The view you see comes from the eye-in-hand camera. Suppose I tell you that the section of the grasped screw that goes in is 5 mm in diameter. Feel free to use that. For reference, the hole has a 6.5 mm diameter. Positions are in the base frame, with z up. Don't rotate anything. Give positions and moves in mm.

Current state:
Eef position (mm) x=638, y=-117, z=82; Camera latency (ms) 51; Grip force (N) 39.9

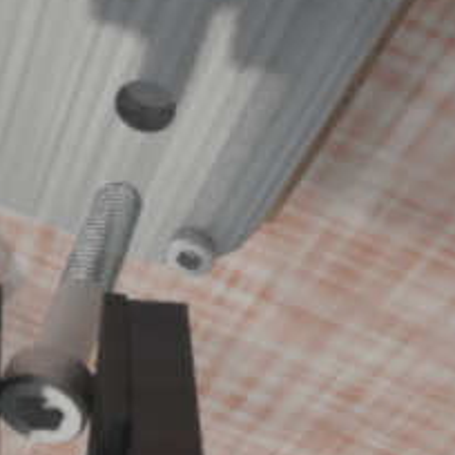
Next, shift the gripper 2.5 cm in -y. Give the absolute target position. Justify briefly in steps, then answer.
Now at x=638, y=-117, z=82
Move by x=0, y=-25, z=0
x: 638 + 0 = 638
y: -117 - 25 = -142
z: 82 + 0 = 82
So: x=638, y=-142, z=82
